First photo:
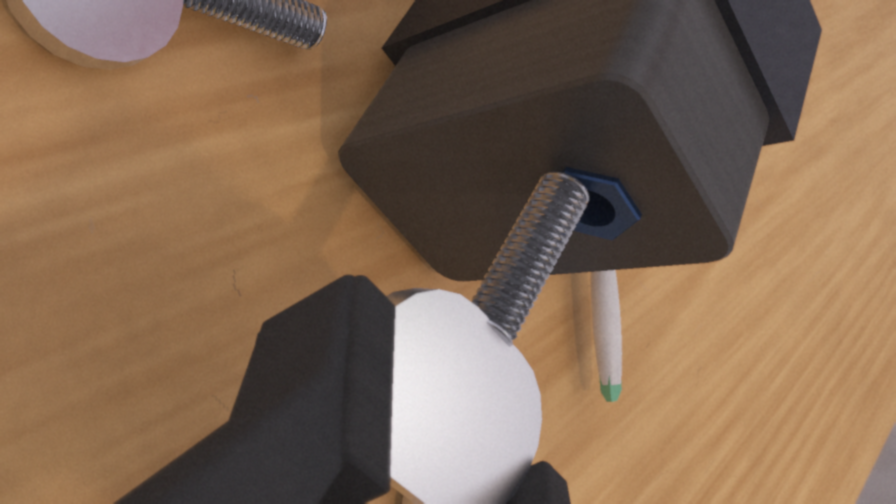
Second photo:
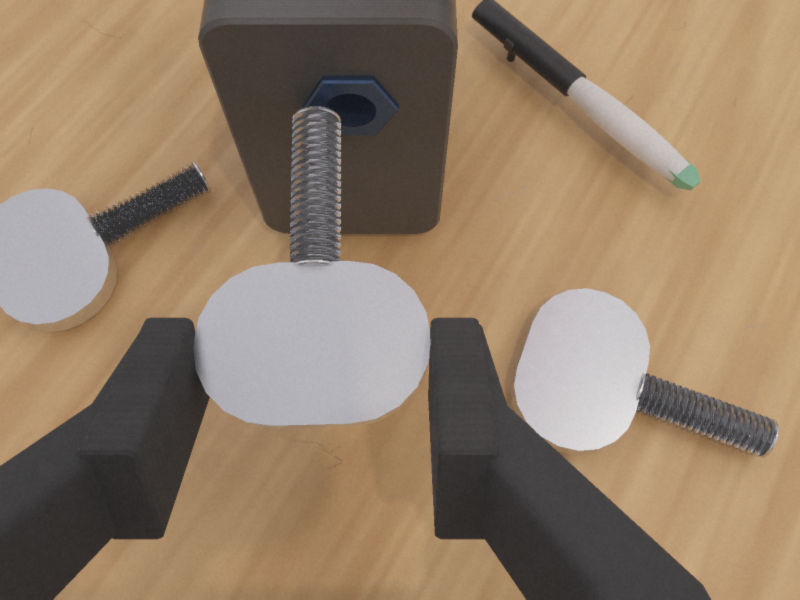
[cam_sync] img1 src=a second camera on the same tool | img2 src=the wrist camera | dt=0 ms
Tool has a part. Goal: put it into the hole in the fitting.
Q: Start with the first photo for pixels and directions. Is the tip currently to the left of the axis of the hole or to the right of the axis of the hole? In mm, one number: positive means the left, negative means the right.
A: 5.5
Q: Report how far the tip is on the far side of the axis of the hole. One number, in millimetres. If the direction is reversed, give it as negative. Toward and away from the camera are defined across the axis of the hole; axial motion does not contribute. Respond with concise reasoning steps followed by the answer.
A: The first photo: tip at (565, 188), hole at (589, 208)
The second photo: tip at (316, 118), hole at (350, 110)
Let g be the gap along the axis, d the offset away from the first photo's camera, and s the offset to the right in the first photo
s ≈ -5.5 mm
In the first photo it looks -1.8 mm out along the axis: 0.79 g + 0.62 d + 0.01 s = -1.8
In the second photo it looks -6.8 mm across the axis (right is positive): 0.77 d + 0.64 s = -6.8
Solving: g = 1.1 mm, d = -4.3 mm
Final answer: -4.3
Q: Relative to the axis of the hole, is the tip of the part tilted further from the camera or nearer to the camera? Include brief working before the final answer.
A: If it were straight, the part would be seen about 51° from end-on
It's seen about 58° from end-on
Its back end leans 58 - 51 = 7° further from the camera, so its tip points nearer to the camera
Final answer: Nearer
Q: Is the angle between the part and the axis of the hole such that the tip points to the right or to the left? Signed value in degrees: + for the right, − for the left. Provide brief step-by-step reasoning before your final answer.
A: Tip at (565, 188)
50 mm back along its center line: (435, 423)
If it were straight, that would be at (459, 424)
The difference has a component of 23.0 px to the left
At about 6.46 px/mm, that's 23.0 / 6.46 = 3.6 mm
Its back end leans asin(3.6 / 50) = 4° that way, so its tip points to the right
Final answer: 4
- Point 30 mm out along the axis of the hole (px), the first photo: (534, 337)
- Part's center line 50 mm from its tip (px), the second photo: (314, 362)
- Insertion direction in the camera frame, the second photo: [0.00, -0.91, 0.41]
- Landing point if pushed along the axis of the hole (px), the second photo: (317, 113)
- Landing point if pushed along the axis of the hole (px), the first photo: (567, 183)
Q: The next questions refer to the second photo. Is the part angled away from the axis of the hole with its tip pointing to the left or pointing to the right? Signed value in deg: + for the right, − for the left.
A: -2
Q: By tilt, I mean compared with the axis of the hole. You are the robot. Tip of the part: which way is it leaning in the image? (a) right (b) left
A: b
